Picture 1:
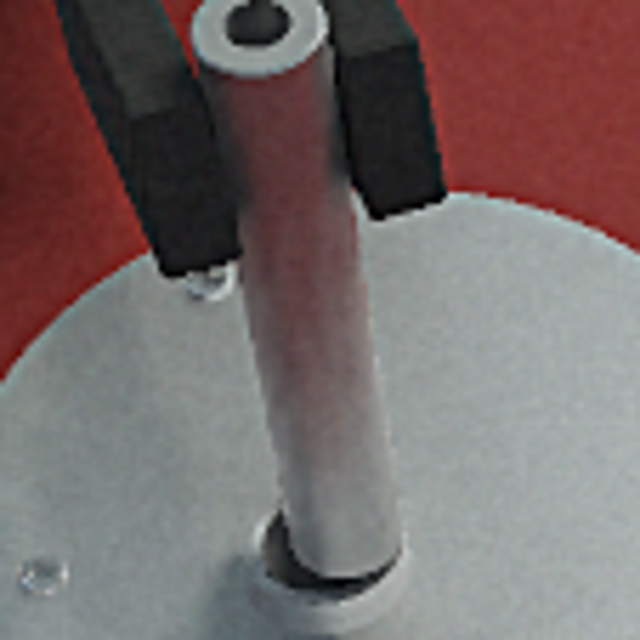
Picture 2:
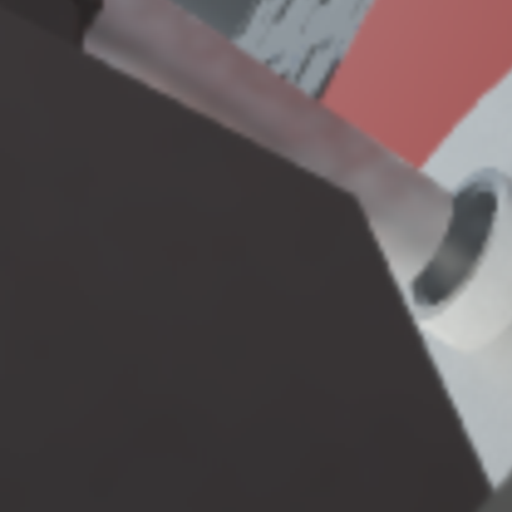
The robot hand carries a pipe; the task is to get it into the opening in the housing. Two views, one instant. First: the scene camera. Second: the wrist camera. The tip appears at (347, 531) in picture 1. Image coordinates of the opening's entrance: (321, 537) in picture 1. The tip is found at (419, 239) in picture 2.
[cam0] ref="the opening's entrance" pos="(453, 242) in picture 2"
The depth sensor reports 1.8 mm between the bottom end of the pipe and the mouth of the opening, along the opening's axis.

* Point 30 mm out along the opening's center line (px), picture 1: (280, 318)
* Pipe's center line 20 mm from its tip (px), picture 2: (232, 110)
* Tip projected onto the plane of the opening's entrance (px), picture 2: (437, 250)
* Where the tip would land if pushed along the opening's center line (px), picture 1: (349, 544)
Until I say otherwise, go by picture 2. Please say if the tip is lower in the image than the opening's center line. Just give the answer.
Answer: Yes
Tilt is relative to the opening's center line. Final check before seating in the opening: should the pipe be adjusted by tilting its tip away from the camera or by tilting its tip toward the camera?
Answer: It should be adjusted by tilting its tip 2° away from the camera.
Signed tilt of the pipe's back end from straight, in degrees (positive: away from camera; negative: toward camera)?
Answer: +2°
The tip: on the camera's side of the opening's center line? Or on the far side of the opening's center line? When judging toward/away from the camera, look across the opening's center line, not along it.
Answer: Far side
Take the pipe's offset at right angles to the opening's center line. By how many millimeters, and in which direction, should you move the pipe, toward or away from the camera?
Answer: 2 mm toward the camera
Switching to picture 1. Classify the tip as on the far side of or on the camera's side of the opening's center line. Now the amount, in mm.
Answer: Camera's side, 1 mm
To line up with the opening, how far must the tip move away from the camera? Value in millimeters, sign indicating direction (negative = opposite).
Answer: 1
